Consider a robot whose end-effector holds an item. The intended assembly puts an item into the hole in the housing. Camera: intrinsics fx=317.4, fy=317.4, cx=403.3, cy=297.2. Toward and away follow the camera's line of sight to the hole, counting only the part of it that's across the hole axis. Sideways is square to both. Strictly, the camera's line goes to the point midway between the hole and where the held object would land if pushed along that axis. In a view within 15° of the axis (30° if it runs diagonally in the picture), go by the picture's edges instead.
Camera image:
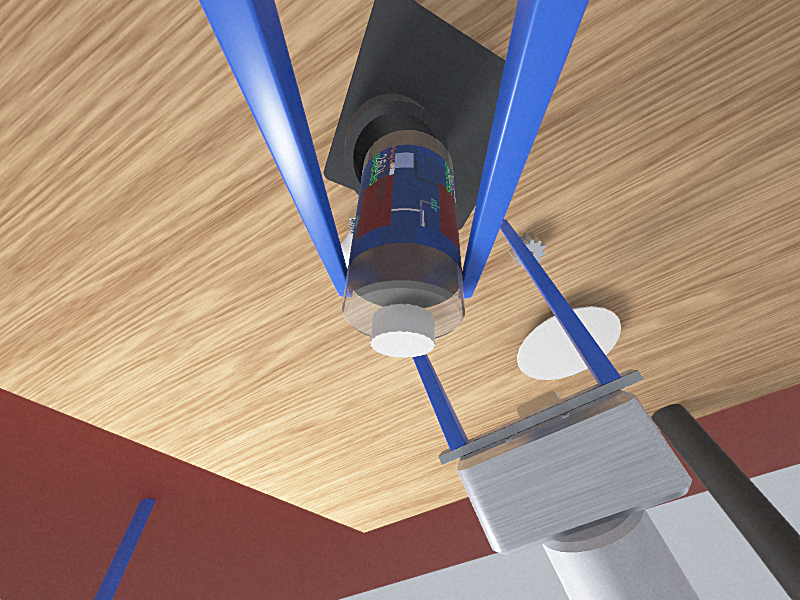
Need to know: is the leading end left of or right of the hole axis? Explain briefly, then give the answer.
Leading end at (408, 171), hole at (396, 161)
Gap along the axis ≈ 15.7 mm
Pushed straight in, it lands at (404, 163)
Its miss has a component of 6.6 px right
Scale that way ≈ 1.61 px/mm
Offset = 6.6 / 1.61 = 4.1 mm
Answer: Right
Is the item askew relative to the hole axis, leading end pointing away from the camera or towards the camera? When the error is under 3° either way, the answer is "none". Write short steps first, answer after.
Leading end at (408, 171)
50 mm back along its center line: (406, 233)
If it were straight, that would be at (422, 203)
The difference has a component of 24.3 px away from the camera
At about 1.88 px/mm, that's 24.3 / 1.88 = 12.9 mm
Its rear end leans asin(12.9 / 50) = 15° that way, so its leading end points towards the camera
Answer: Towards
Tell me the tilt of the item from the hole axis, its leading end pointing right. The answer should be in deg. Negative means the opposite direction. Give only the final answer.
15
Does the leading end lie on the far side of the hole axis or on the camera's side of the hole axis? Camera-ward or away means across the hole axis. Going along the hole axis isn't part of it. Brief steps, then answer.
Leading end at (408, 171), hole at (396, 161)
Gap along the axis ≈ 15.7 mm
Pushed straight in, it lands at (404, 163)
Its miss has a component of 5.3 px away from the camera
Scale that way ≈ 1.64 px/mm
Offset = 5.3 / 1.64 = 3.2 mm
Answer: Far side
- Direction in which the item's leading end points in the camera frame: [0.03, -0.85, 0.53]
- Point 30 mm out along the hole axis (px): (402, 176)
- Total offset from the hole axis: 5.2 mm
